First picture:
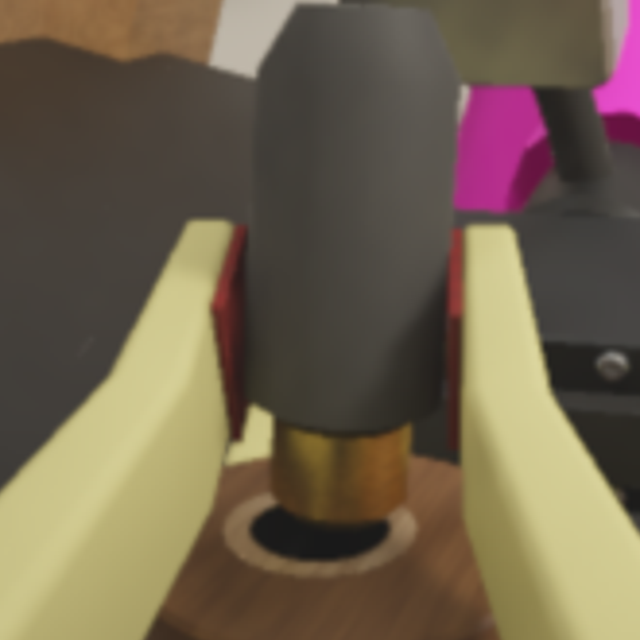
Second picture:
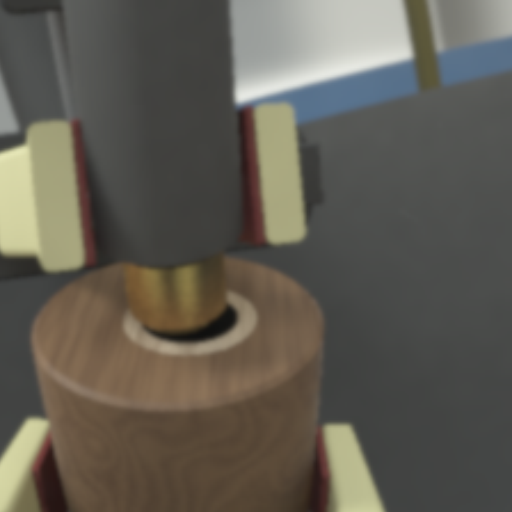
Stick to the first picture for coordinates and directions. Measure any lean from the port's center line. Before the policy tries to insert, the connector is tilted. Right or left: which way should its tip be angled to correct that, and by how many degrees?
Right, 4 degrees
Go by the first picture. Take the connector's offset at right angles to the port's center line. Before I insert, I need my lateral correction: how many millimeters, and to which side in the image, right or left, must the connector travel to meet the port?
2.0 mm, left
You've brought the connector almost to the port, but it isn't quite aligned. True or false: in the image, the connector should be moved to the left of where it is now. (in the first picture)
True
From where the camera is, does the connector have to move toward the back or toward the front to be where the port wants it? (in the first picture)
front
